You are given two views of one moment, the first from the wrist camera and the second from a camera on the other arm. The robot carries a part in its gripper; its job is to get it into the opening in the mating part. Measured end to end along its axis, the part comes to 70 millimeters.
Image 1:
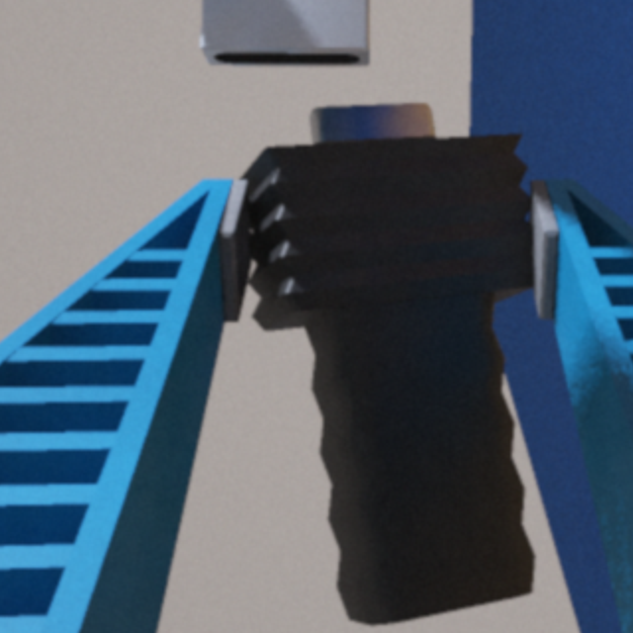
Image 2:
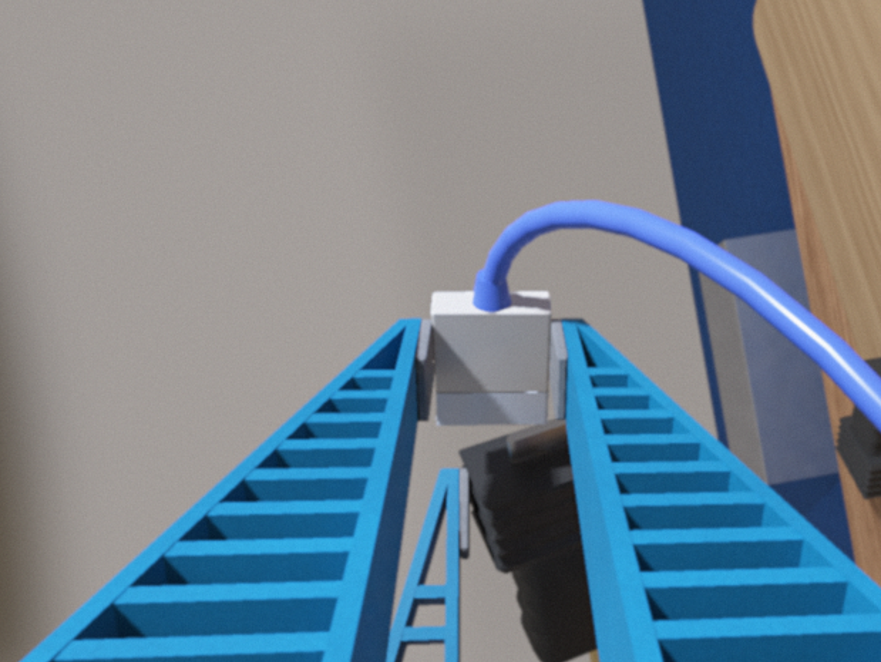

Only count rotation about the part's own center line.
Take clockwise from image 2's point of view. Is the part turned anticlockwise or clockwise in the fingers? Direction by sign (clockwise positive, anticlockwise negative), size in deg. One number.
-18

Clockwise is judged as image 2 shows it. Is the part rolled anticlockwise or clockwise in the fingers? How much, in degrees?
18° anticlockwise

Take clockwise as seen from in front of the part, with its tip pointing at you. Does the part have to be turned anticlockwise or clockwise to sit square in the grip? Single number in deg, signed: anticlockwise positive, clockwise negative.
-18
